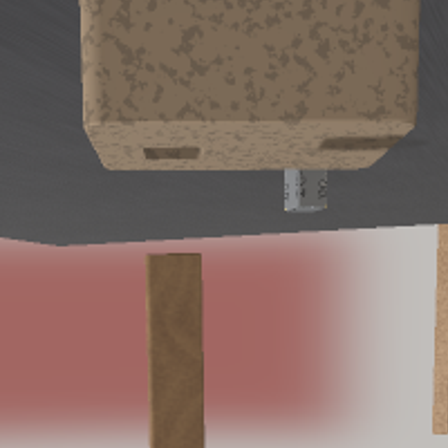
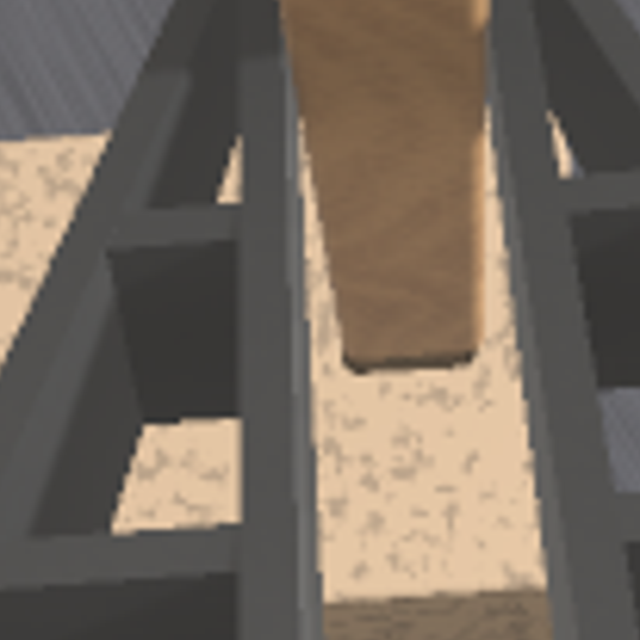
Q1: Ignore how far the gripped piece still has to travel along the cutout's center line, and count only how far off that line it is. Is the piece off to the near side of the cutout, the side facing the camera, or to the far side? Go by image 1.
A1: near

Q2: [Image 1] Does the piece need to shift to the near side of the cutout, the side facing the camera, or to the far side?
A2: far

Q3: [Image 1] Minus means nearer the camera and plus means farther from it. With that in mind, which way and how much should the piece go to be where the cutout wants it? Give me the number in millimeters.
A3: +5 mm
